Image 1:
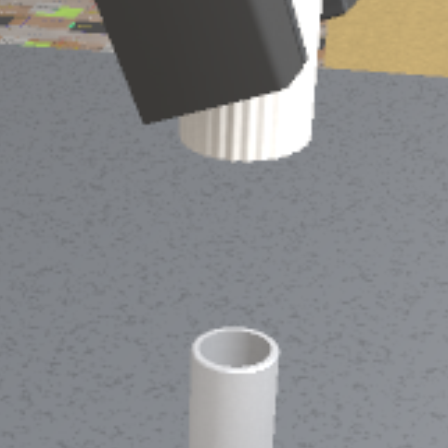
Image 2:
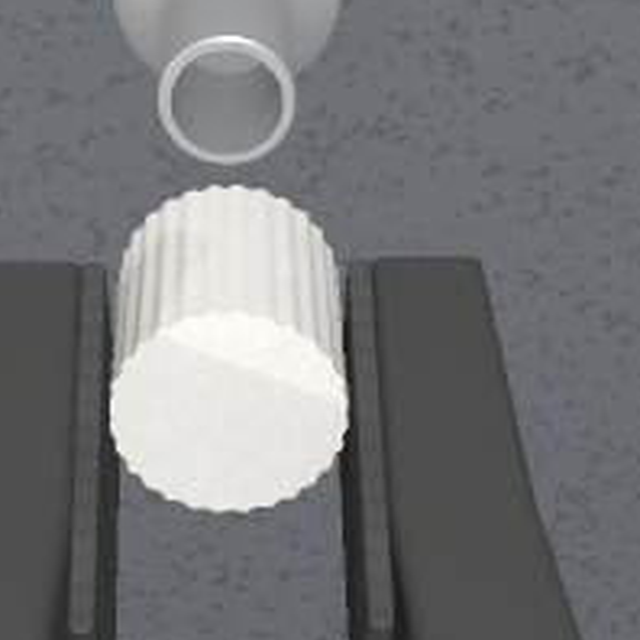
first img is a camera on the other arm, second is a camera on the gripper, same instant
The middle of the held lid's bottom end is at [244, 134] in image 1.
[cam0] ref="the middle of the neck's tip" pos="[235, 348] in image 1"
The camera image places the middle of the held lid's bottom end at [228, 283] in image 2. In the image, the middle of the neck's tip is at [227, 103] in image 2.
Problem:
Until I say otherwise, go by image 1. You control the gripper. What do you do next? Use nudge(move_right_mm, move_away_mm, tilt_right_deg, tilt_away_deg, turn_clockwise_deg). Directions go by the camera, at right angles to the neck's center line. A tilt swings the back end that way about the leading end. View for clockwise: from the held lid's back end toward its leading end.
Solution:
nudge(0.0, 0.2, 0, 0, 0)
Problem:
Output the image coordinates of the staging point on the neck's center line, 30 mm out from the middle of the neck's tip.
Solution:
[243, 161]
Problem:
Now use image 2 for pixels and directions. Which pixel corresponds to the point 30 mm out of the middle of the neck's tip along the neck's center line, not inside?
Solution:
[226, 259]
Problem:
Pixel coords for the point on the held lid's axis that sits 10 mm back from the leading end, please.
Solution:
[228, 349]
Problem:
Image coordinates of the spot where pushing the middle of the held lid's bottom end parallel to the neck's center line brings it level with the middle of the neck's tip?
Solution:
[228, 103]
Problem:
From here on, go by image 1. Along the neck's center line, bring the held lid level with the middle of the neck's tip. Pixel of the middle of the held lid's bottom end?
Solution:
[234, 349]
